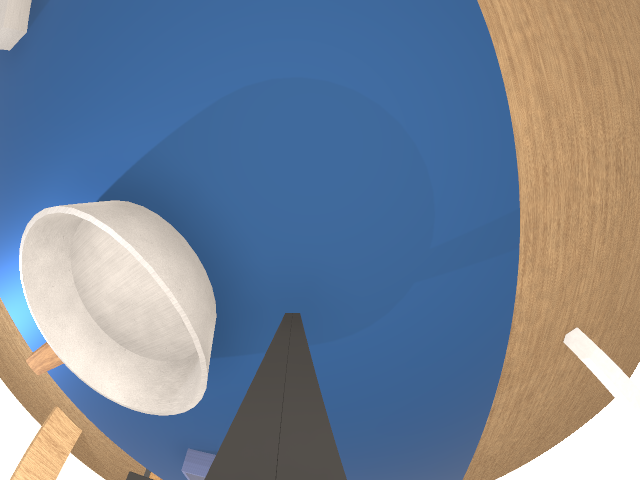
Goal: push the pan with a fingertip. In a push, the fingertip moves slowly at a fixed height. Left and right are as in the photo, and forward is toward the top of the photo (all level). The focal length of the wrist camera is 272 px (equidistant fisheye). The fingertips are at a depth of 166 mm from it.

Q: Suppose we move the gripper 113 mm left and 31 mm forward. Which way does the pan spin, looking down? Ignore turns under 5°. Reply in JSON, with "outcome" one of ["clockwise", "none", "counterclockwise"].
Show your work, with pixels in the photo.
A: The push goes from (293, 318) to (128, 271).
In the photo, it goes mostly left.
The center of mass is at (115, 307). Projected to the push's height, it's at (120, 302).
The push's line passes above the center of mass.
Pushing left, above the center of mass, turns it counterclockwise.
Answer: {"outcome": "counterclockwise"}
